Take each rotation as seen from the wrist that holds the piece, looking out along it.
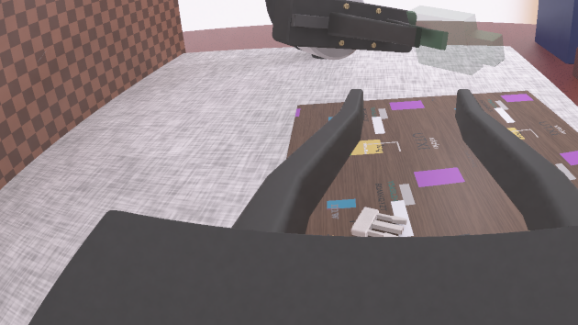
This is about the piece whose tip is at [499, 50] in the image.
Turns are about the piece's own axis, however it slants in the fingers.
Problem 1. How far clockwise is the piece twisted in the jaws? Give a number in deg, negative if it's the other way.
29
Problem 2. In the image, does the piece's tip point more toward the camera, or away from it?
toward
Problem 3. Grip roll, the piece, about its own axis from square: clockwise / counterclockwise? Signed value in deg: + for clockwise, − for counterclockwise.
29
